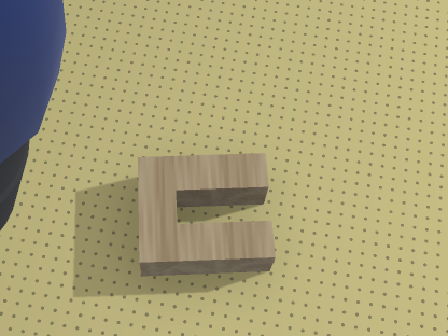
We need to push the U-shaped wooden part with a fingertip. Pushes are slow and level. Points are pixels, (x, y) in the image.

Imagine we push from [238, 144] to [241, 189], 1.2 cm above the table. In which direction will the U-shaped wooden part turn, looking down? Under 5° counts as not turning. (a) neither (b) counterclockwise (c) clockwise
c

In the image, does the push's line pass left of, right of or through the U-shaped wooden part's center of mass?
Right of it

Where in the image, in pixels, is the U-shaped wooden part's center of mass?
[198, 214]
